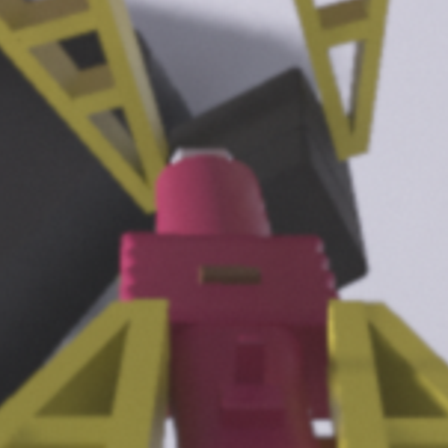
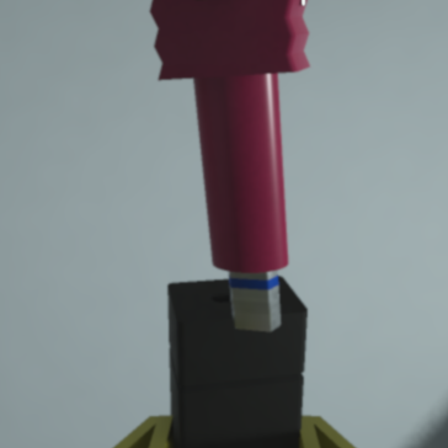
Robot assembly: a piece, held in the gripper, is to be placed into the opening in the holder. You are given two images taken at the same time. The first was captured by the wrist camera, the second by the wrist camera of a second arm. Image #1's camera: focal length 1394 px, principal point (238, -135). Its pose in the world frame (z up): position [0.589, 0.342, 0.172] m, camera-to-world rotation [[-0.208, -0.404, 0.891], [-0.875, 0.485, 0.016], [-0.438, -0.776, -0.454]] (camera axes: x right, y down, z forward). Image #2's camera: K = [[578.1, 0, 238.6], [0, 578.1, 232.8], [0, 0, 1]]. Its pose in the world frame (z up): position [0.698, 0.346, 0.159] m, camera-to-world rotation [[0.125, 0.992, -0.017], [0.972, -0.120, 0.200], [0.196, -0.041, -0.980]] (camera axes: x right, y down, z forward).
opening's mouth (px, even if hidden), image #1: (260, 256)
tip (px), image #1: (202, 158)
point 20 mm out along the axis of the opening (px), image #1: (261, 346)
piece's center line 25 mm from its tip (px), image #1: (215, 243)
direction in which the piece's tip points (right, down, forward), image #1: [-0.07, -0.10, 0.99]
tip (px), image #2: (254, 326)
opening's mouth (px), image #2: (234, 296)
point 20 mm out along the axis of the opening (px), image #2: (236, 171)
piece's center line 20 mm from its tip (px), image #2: (243, 183)
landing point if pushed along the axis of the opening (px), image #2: (254, 335)
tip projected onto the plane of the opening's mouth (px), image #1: (203, 153)

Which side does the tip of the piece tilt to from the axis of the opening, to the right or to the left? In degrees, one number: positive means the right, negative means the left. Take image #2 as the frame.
5

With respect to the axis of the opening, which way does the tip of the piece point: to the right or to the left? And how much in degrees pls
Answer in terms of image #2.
5° right

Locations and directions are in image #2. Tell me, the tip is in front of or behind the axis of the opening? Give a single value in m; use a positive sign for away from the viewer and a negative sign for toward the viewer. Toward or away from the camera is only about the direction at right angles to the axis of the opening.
-0.0129

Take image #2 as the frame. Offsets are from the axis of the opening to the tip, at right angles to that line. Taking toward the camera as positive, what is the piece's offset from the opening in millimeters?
12.9 mm

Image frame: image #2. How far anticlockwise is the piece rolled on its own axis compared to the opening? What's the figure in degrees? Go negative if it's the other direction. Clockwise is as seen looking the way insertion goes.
-31

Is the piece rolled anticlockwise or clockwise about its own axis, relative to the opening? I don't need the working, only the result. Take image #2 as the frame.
clockwise

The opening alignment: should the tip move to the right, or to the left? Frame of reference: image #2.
left

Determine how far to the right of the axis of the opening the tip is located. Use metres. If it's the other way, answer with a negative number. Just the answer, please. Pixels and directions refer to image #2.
0.0031

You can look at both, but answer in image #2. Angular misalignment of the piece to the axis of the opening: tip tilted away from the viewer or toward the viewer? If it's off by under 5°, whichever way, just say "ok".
ok

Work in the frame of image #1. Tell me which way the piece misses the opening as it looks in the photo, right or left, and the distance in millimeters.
Left, 6.7 millimeters

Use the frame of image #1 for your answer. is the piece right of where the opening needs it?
no

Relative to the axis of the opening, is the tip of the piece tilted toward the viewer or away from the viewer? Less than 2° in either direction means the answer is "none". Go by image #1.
away

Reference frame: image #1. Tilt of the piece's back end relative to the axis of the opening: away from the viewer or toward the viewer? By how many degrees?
3° toward
